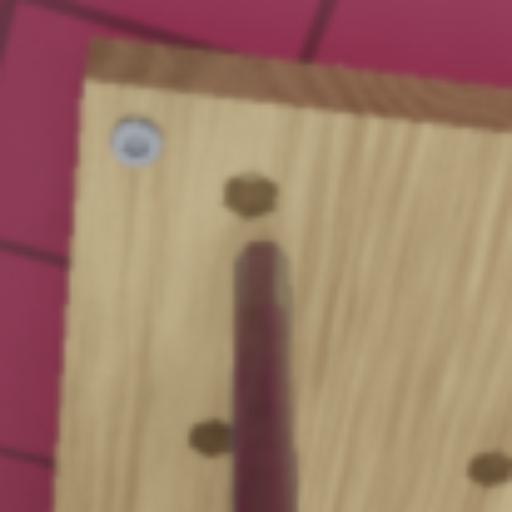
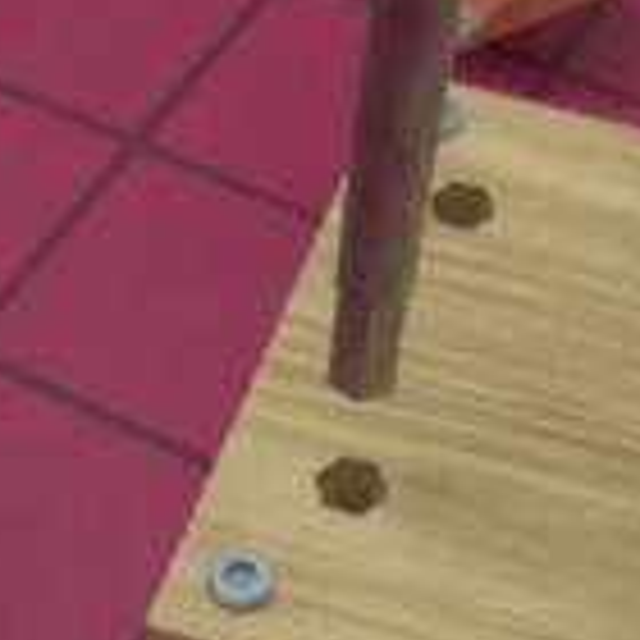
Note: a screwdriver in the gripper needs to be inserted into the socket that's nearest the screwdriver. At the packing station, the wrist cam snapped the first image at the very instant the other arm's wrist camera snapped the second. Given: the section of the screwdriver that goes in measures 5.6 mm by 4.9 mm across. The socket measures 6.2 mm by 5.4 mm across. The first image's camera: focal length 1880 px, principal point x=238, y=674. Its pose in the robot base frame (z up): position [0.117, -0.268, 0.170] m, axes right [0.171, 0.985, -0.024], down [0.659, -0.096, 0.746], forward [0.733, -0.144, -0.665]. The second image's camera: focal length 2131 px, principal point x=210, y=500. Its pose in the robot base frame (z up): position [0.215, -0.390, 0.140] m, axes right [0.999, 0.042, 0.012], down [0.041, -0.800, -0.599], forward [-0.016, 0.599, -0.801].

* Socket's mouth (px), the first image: x=250, y=195
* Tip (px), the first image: x=261, y=260
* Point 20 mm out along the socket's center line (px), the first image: x=246, y=317
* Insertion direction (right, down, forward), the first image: [0.02, -0.75, 0.67]
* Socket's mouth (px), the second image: x=351, y=485
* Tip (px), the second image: x=361, y=377
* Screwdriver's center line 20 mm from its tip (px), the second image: x=389, y=179
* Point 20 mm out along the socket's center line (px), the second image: x=370, y=313
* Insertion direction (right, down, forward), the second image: [-0.01, 0.60, 0.80]
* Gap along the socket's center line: 11.3 mm
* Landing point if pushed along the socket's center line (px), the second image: x=351, y=471
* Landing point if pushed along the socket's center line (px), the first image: x=263, y=193
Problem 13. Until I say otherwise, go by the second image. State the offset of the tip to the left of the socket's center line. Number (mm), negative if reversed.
+0.1
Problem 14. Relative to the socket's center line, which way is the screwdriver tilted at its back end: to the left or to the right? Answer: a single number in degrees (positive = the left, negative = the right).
-1
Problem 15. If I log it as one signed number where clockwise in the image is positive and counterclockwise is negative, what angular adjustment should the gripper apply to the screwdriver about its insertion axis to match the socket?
-19°
